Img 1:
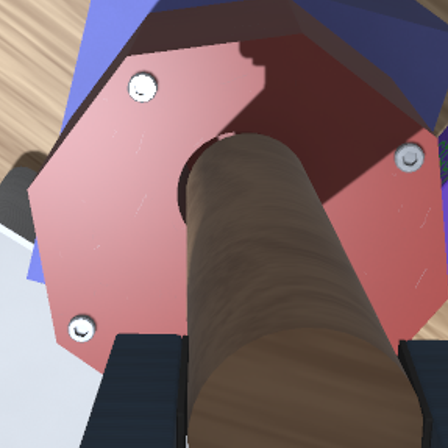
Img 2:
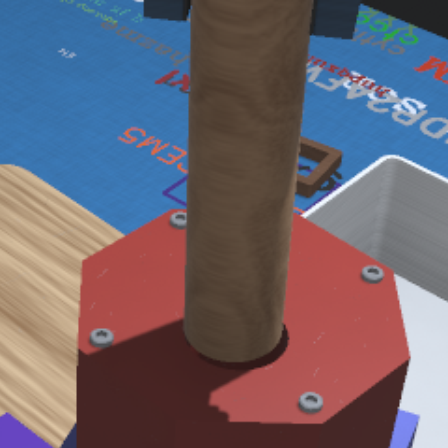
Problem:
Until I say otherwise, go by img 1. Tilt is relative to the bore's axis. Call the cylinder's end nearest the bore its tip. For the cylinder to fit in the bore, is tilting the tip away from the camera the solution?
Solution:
No
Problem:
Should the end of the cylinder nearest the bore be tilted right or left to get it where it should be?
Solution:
right
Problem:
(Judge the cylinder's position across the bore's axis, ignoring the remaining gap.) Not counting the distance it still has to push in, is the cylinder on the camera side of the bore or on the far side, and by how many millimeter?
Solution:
On the camera side, 1.4 mm.
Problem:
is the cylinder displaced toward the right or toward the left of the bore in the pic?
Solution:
toward the right
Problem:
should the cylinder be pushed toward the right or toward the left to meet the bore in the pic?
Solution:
toward the left
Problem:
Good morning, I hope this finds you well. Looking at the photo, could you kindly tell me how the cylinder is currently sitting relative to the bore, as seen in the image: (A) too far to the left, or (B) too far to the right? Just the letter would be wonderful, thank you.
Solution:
B
